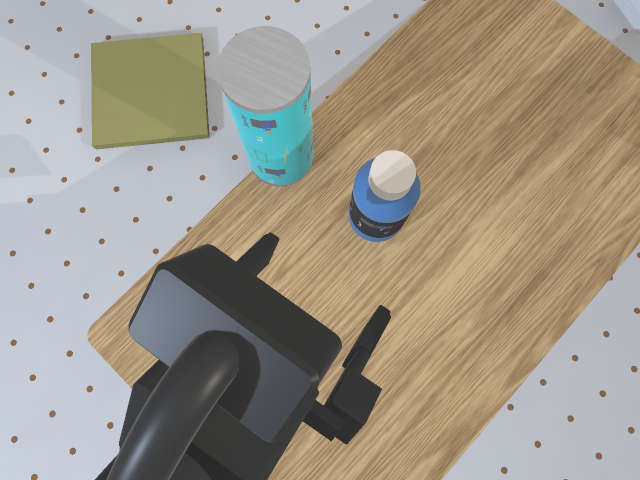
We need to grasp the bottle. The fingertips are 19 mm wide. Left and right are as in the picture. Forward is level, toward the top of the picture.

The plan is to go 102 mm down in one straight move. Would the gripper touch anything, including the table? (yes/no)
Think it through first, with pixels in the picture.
Path of the gripper's tip: (322, 283) to (322, 302)
Height above the table: 119 mm to 17 mm
Nothing is in the way.
Answer: no
